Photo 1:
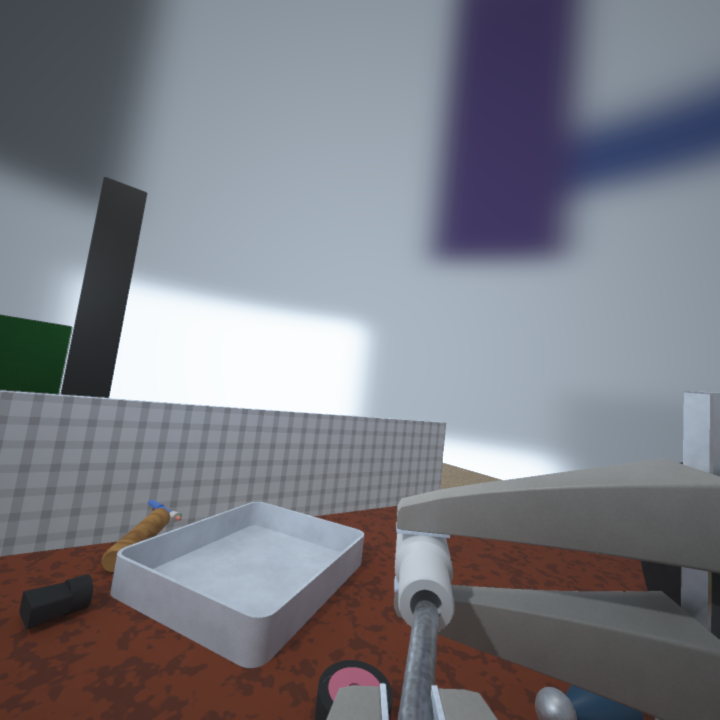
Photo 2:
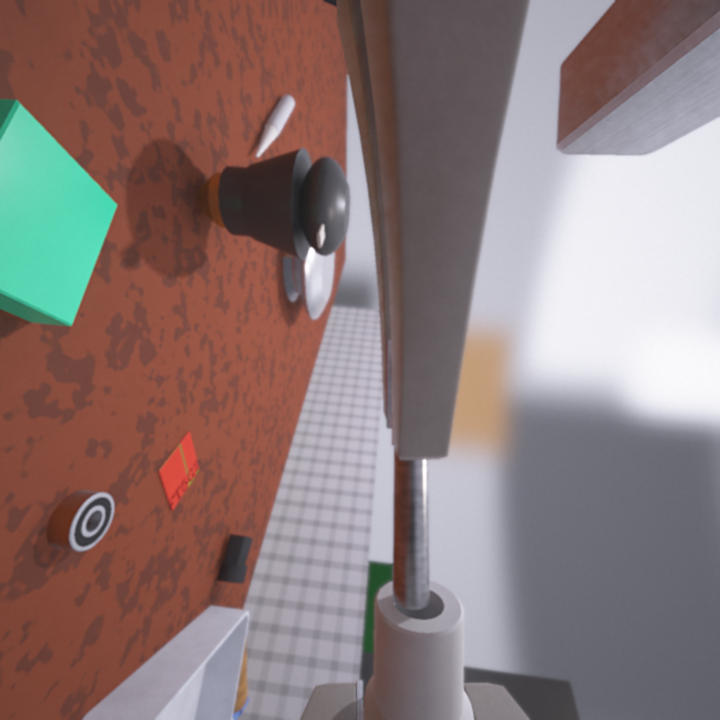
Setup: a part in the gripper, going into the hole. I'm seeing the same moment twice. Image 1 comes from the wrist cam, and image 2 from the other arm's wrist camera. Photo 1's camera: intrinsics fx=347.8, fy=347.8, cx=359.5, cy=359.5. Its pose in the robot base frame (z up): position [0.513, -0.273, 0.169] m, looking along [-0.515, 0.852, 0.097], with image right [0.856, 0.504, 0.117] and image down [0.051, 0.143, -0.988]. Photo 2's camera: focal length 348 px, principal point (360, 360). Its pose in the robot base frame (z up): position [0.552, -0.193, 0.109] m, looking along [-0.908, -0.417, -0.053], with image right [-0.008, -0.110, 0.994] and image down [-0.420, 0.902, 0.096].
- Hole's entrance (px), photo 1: (426, 606)
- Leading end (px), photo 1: (426, 612)
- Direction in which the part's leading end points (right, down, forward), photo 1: [0.25, 0.04, 0.97]
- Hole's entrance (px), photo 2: (418, 601)
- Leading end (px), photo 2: (410, 599)
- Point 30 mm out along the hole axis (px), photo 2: (420, 411)
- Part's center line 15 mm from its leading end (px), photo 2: (410, 499)
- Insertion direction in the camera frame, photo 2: [-0.02, 1.00, -0.03]
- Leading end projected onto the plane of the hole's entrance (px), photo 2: (410, 602)
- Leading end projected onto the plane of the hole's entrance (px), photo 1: (426, 611)

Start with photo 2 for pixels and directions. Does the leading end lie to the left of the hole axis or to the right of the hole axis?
Left

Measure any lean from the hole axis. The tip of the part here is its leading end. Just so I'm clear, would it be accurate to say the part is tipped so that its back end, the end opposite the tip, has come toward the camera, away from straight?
No

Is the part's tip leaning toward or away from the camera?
It's leaning toward the camera.

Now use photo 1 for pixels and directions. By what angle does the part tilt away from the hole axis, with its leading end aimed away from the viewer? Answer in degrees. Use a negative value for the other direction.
1.2
